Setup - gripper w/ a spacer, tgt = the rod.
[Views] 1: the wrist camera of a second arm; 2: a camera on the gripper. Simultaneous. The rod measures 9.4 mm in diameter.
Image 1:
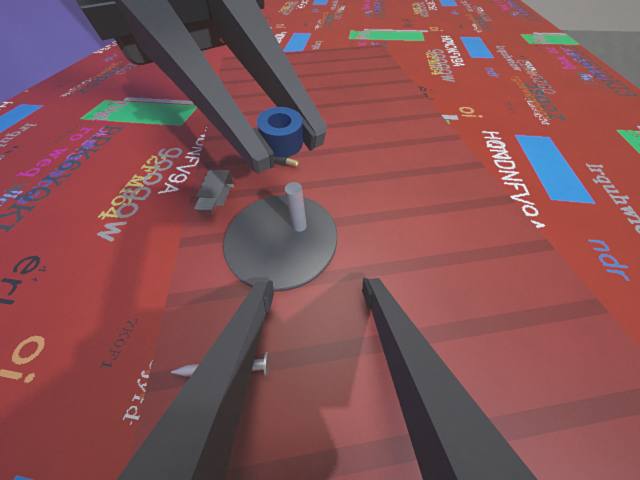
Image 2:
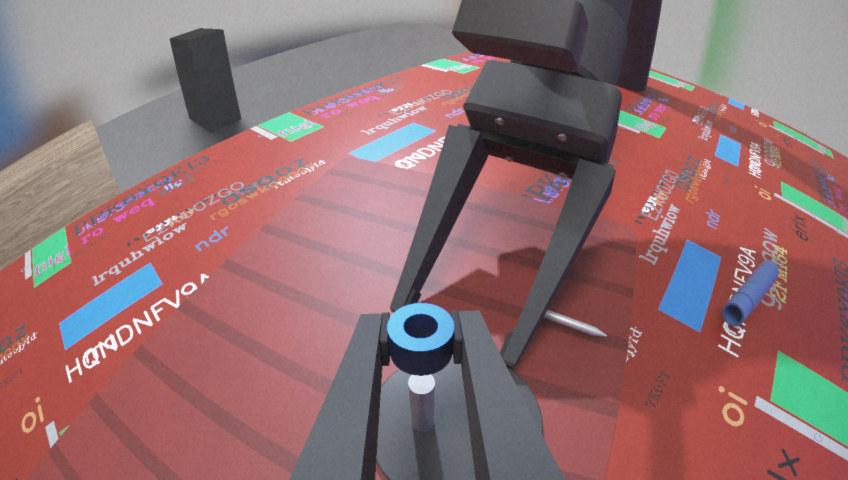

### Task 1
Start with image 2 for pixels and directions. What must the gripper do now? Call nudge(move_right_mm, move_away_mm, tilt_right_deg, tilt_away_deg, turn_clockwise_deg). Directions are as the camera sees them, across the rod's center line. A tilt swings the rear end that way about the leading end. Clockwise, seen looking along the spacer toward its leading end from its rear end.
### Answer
nudge(-0.2, 3.5, 0, -6, 0)
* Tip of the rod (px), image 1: (293, 188)
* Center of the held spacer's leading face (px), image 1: (282, 143)
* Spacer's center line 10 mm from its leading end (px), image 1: (279, 123)
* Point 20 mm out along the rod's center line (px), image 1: (288, 157)
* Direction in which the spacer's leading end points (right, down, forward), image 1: [-0.04, 0.46, 0.89]
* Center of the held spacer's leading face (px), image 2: (421, 351)
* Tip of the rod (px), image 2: (421, 382)
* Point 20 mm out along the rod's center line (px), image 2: (420, 351)
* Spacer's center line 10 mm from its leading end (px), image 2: (420, 329)
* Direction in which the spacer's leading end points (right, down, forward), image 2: [0.01, 0.83, 0.56]
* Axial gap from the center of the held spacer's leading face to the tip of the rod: 25.2 mm
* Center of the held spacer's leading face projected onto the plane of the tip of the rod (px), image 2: (422, 391)
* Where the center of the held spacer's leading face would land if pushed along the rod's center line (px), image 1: (289, 184)
